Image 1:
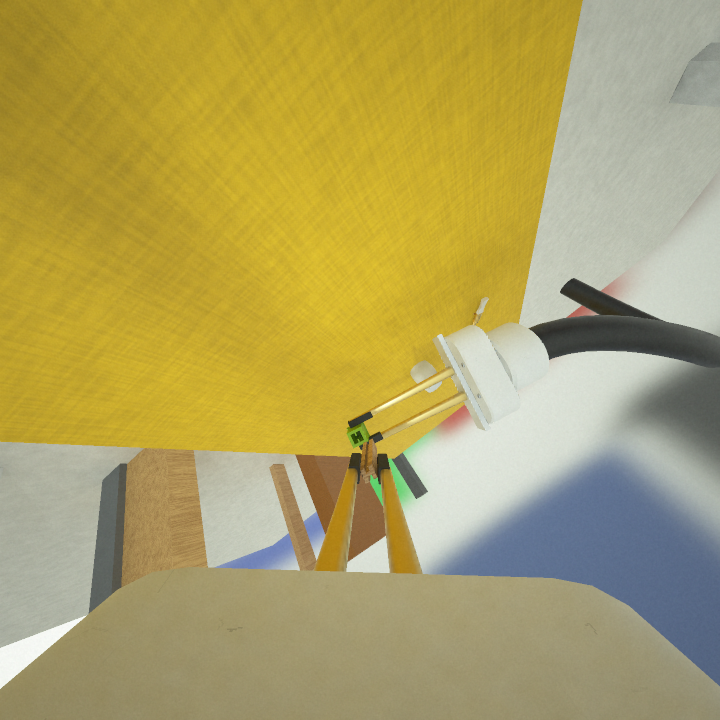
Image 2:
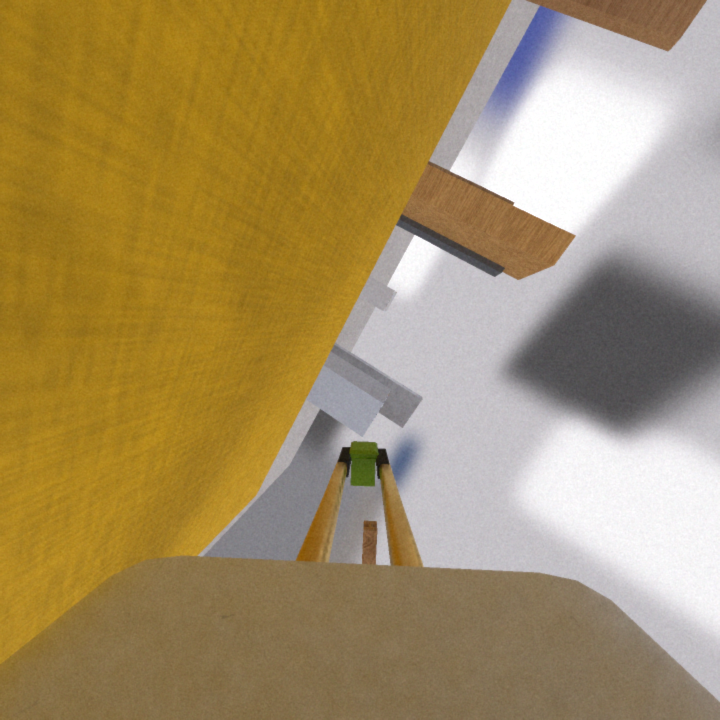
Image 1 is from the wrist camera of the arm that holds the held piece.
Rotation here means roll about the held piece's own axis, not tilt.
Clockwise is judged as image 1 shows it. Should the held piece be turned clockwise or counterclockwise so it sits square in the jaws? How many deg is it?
27° clockwise

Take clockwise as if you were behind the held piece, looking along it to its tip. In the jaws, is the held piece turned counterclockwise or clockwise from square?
Counterclockwise

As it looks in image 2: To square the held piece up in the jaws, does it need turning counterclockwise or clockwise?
Counterclockwise

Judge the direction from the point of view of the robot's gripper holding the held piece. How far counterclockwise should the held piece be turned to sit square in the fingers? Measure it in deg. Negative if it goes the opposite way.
-27
